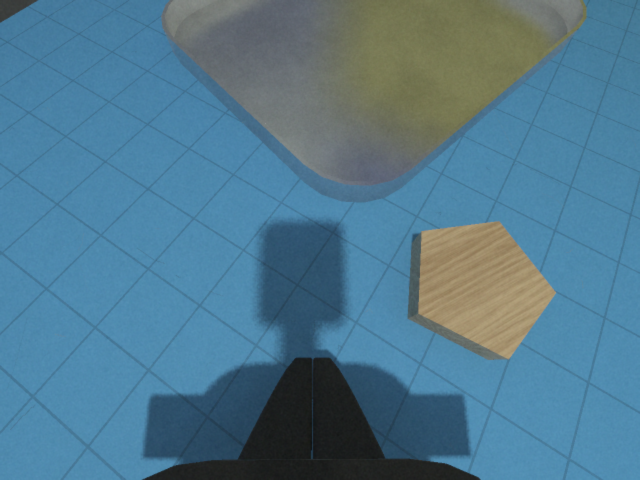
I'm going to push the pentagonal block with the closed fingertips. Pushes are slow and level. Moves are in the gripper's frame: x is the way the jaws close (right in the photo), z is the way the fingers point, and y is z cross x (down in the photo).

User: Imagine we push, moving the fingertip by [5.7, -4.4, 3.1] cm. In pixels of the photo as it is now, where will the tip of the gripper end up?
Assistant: [429, 251]

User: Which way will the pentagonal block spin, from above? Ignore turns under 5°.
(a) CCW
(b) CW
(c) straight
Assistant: b

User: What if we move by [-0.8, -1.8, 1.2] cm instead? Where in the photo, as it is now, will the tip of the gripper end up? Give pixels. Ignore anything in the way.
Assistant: [295, 315]

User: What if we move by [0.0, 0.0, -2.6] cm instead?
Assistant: [312, 417]

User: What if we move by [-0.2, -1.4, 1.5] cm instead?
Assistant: [308, 320]

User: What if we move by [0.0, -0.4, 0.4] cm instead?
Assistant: [312, 355]
